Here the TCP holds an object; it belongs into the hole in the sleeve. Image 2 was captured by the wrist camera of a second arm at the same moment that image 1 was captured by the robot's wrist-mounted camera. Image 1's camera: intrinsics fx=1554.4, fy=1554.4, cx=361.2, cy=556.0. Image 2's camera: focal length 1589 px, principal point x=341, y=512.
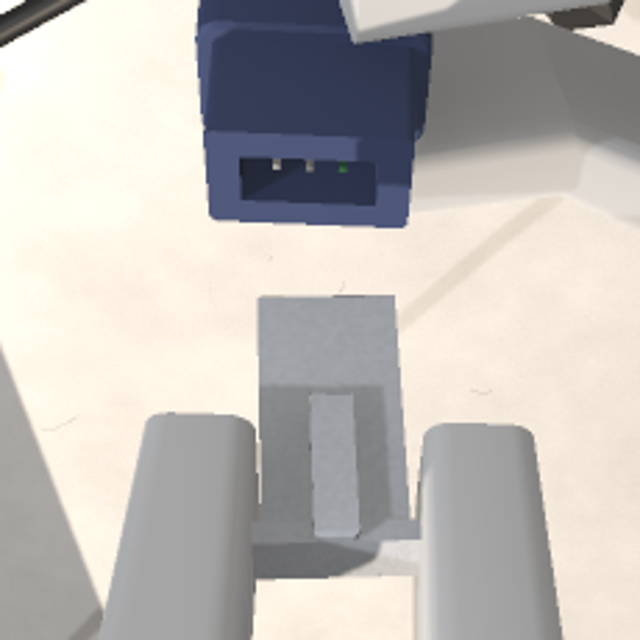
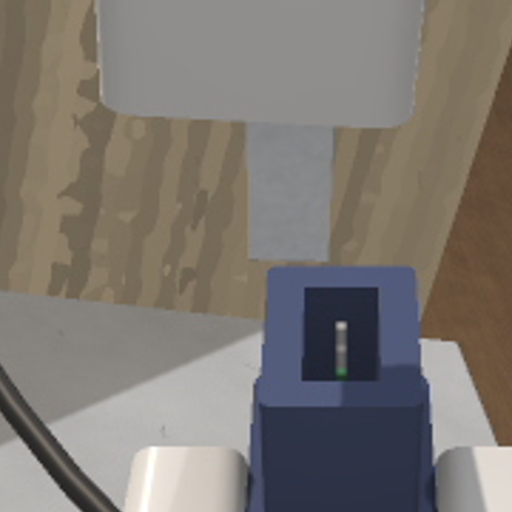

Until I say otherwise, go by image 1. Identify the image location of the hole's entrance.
x=308, y=181
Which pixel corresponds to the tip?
x=325, y=313
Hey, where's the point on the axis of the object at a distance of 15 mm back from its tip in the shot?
x=331, y=455
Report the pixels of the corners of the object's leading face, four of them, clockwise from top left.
x=257, y=294, x=394, y=292, x=391, y=330, x=258, y=333
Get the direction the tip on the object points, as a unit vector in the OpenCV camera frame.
[-0.05, -0.87, 0.48]
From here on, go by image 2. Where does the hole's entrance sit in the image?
x=341, y=332
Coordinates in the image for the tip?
x=289, y=212
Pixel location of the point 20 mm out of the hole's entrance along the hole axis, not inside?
x=341, y=91
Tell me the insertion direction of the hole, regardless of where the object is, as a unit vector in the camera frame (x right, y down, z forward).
[0.00, 0.75, 0.67]
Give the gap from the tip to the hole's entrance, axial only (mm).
12
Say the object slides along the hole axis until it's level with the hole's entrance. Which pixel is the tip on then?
x=293, y=347
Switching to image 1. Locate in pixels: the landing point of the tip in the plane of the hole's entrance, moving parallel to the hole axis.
x=329, y=209
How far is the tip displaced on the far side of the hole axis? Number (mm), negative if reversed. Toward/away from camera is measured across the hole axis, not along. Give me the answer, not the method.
+4
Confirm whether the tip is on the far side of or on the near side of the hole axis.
Far side
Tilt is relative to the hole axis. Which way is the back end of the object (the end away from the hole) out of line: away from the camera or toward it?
Toward it
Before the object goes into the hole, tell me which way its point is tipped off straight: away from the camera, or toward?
Away
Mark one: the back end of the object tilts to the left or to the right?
right
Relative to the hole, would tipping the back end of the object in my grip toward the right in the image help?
No
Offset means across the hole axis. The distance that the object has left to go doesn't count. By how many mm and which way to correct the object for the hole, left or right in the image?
2 mm left
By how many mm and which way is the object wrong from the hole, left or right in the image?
2 mm right
